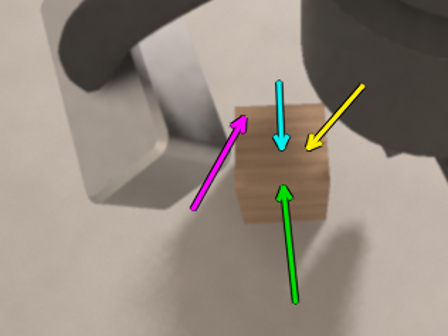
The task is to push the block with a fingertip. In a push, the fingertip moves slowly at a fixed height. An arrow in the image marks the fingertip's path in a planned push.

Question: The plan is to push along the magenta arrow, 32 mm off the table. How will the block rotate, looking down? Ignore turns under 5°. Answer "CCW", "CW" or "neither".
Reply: CW
